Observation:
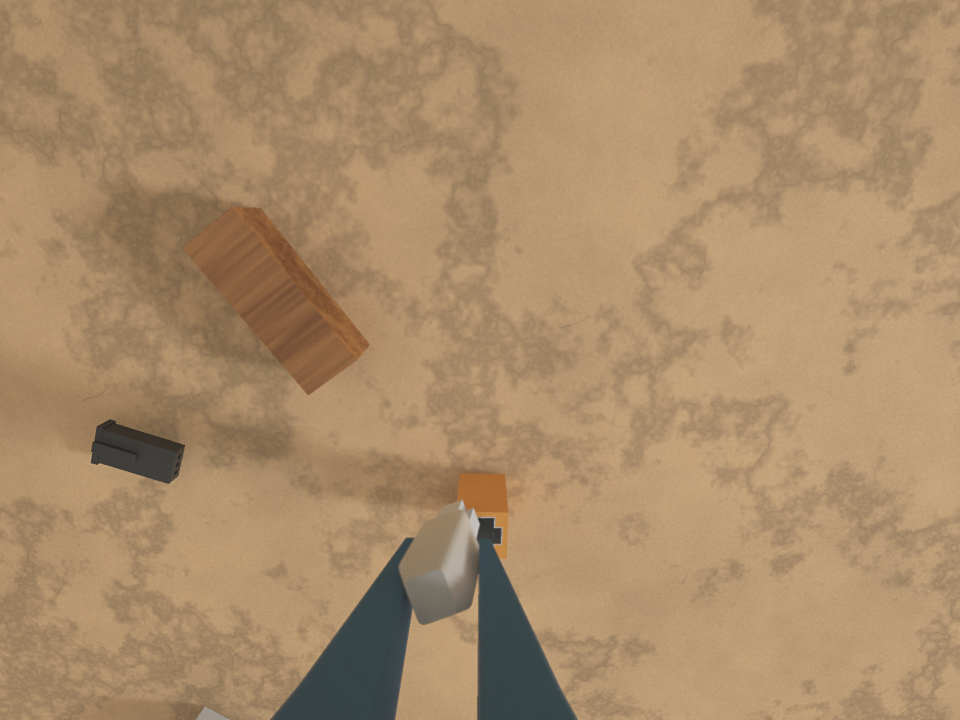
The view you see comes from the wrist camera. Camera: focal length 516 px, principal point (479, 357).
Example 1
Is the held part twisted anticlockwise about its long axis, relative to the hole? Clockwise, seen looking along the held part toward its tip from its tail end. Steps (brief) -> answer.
Across its tip, its midline runs from (444, 527) to (473, 517)
Matched to the hole, that would run from (443, 521) to (474, 522)
So it's rolled about 23° anticlockwise
Final answer: Yes

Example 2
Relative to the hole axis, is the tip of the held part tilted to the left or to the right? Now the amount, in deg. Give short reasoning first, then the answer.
Tip at (458, 522)
30 mm back along its center line: (443, 564)
If it were straight, that would be at (453, 596)
The difference has a component of 11.2 px to the left
At about 4.34 px/mm, that's 11.2 / 4.34 = 2.6 mm
Its tail end leans asin(2.6 / 30) = 5° that way, so its tip points to the right
Final answer: Right, 5°

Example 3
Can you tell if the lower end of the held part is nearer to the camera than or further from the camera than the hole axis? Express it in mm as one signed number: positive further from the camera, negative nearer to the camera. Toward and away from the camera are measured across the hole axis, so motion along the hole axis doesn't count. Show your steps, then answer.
Tip at (458, 522), hole at (482, 535)
Gap along the axis ≈ 2.7 mm
Pushed straight in, it lands at (459, 516)
Its miss has a component of 17.9 px nearer to the camera
Scale that way ≈ 2.98 px/mm
Offset = 17.9 / 2.98 = 6.0 mm
Final answer: -6.0

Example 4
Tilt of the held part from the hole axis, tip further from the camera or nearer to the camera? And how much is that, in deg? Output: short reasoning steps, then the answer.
Tip at (458, 522)
30 mm back along its center line: (443, 564)
If it were straight, that would be at (453, 596)
The difference has a component of 28.7 px nearer to the camera
At about 3.68 px/mm, that's 28.7 / 3.68 = 7.8 mm
Its tail end leans asin(7.8 / 30) = 15° that way, so its tip points further from the camera
Final answer: Further, 15°
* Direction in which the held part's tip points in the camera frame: [0.08, 0.00, 1.00]
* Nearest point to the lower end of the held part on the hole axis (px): (482, 541)
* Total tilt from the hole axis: 16°
